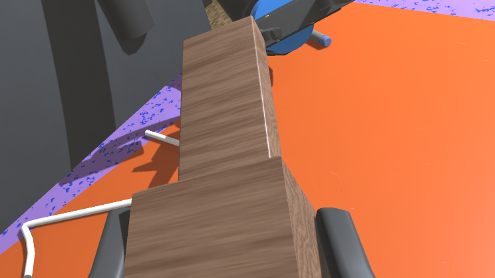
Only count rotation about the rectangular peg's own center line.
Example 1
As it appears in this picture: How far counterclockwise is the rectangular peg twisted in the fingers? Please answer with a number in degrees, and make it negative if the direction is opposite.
25
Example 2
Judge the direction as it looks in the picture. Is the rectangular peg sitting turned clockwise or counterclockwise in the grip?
counterclockwise
